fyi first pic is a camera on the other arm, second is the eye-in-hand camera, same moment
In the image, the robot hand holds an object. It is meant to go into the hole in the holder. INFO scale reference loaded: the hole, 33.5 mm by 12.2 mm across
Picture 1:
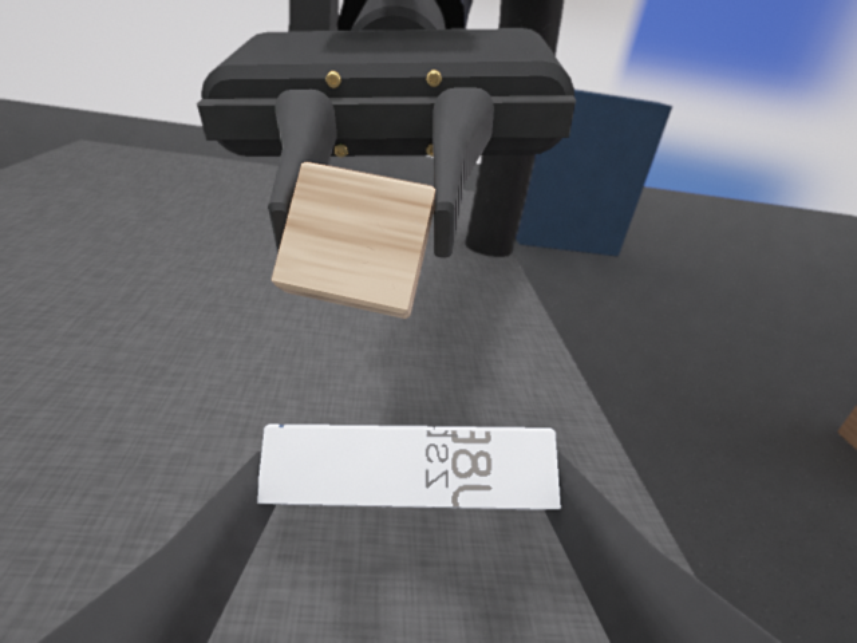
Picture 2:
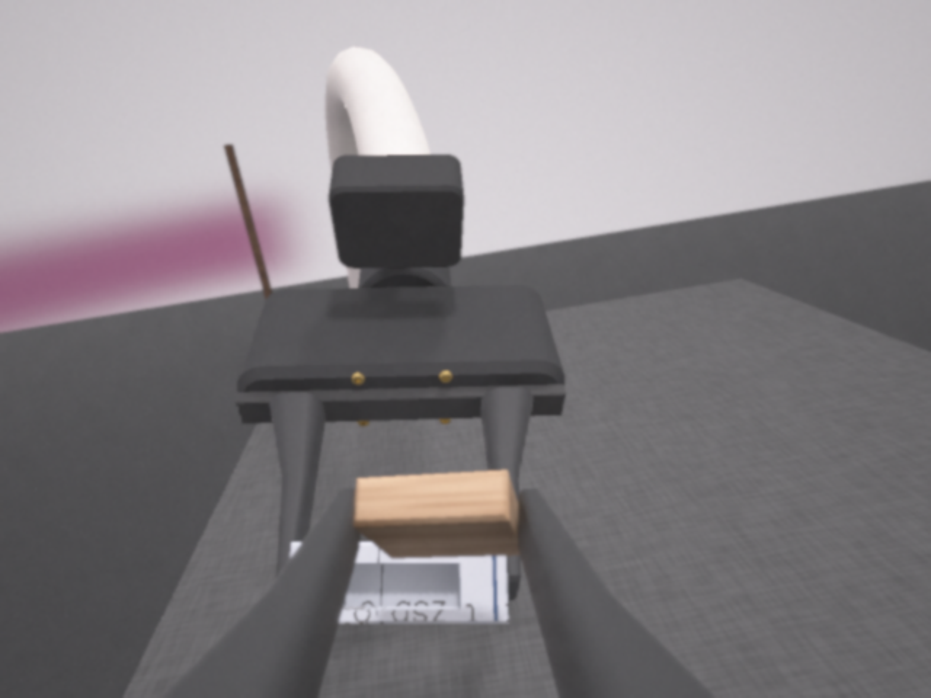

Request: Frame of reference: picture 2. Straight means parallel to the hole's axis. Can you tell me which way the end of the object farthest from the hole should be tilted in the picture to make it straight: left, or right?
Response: Right
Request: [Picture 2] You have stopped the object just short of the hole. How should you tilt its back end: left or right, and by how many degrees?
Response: Right, 12°
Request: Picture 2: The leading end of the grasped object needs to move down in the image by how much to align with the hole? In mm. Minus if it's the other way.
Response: +12.1
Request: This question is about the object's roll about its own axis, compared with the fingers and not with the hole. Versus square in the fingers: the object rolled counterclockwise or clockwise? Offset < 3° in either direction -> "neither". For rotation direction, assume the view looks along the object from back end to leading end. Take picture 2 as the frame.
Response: neither
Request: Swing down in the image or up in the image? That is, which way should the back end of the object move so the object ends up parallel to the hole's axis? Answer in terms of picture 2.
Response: down
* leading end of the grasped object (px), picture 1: (341, 302)
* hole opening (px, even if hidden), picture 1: (405, 434)
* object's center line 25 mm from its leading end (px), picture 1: (366, 200)
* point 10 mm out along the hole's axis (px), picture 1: (406, 392)
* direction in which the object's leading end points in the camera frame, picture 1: [-0.22, 0.97, -0.10]
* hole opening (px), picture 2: (400, 585)
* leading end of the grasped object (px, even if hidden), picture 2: (456, 537)
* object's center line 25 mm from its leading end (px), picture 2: (433, 504)
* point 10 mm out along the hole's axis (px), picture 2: (398, 587)
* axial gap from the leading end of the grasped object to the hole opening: 28.0 mm
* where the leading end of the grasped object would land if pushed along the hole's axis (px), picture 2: (453, 540)
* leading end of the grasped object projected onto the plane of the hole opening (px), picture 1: (333, 424)
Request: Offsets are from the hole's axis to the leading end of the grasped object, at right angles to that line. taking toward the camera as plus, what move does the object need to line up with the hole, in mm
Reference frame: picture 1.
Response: -10.5 mm
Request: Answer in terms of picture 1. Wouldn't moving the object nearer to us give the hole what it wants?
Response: No
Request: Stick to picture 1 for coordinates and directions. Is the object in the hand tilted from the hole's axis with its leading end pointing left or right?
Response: left
